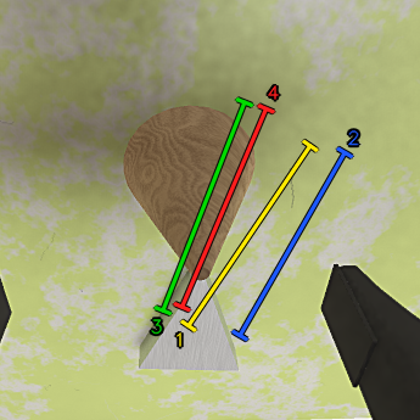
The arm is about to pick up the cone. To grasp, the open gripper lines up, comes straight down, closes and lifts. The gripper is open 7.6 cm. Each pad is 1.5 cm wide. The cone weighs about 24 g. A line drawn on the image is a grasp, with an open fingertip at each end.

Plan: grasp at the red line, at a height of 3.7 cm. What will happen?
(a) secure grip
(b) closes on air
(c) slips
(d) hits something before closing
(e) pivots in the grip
a
